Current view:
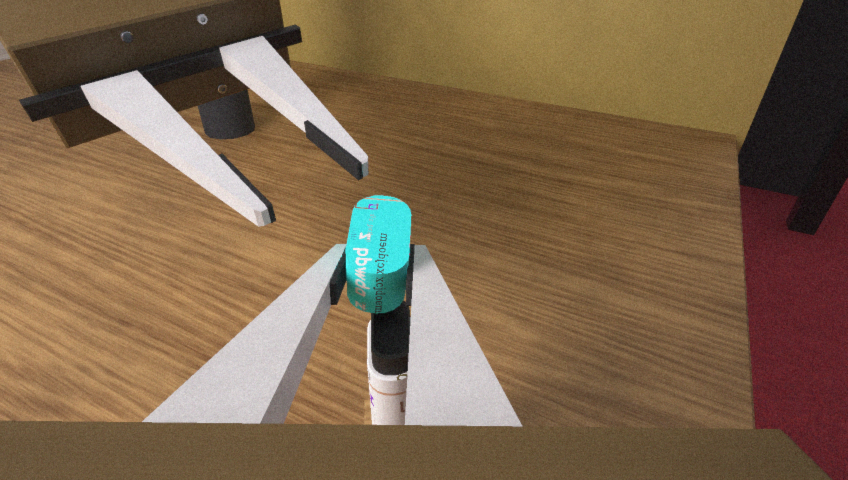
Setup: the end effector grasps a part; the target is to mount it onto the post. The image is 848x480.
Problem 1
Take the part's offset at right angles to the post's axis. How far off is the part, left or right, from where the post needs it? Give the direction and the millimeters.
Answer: 4 mm left
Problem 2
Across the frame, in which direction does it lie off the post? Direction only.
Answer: left
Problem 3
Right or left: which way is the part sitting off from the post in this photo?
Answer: left
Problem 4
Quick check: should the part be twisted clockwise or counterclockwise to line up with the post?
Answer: counterclockwise
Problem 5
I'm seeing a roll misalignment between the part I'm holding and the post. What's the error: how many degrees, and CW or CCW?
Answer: 5° CW
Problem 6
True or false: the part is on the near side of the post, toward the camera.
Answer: False
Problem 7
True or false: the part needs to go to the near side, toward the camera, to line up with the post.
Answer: True
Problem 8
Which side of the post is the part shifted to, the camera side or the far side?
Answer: The far side, 7 mm.
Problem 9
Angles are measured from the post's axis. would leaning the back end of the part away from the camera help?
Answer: yes
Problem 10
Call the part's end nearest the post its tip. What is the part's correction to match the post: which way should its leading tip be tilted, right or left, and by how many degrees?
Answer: Right, 4 degrees
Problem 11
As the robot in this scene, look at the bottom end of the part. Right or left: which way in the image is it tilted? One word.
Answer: left
